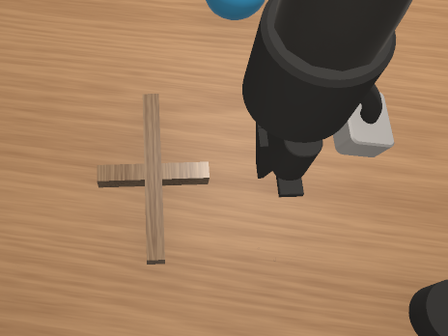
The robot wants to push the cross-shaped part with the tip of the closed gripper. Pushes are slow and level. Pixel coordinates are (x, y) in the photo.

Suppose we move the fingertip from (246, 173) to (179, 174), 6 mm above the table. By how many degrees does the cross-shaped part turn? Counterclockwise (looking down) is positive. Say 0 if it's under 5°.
0
